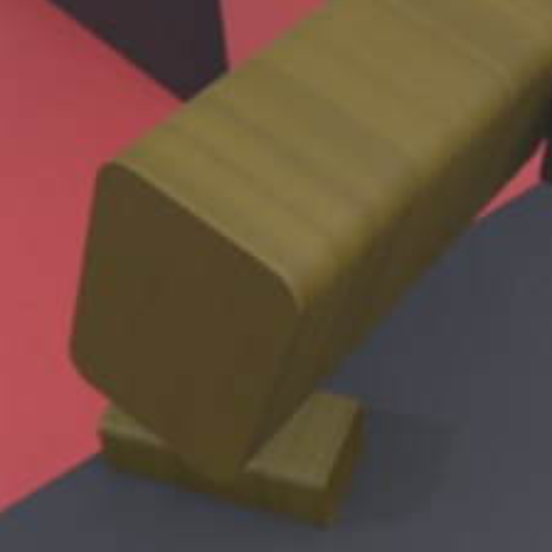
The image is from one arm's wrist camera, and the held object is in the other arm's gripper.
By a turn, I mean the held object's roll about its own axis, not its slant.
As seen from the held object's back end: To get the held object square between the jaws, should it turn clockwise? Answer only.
Yes

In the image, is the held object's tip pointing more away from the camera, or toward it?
Toward

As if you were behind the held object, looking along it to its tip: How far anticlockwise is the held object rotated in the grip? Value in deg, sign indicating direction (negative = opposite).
16

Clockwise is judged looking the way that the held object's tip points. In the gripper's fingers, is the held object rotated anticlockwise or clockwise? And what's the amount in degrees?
Anticlockwise, 16°
